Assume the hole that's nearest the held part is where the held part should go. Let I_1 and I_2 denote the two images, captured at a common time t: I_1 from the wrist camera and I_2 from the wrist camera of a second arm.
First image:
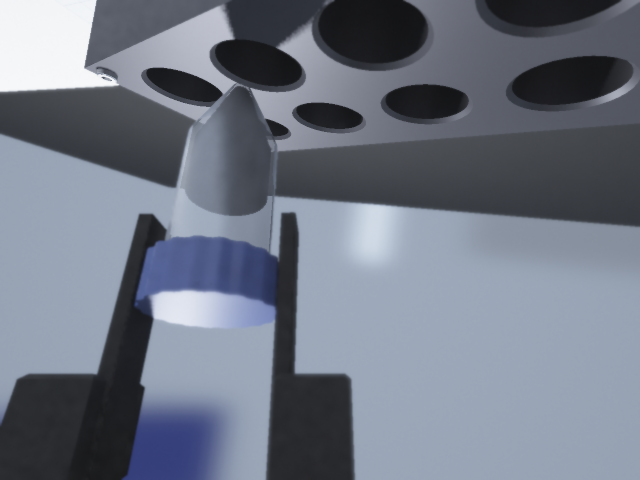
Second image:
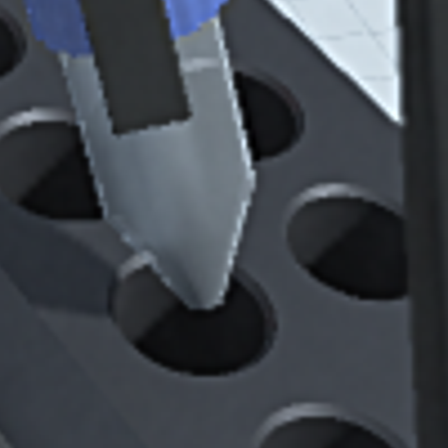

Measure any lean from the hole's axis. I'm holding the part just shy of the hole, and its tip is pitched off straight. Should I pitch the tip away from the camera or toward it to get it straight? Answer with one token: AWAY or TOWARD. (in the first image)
TOWARD
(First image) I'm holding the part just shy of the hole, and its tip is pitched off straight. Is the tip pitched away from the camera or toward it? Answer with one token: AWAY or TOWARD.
AWAY
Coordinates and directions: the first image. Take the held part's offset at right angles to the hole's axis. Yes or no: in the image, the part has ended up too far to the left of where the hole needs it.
Yes
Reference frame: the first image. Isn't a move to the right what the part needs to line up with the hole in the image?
Yes
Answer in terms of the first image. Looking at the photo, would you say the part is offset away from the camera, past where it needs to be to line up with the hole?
Yes
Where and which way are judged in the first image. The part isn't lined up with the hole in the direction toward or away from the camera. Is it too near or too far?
Too far
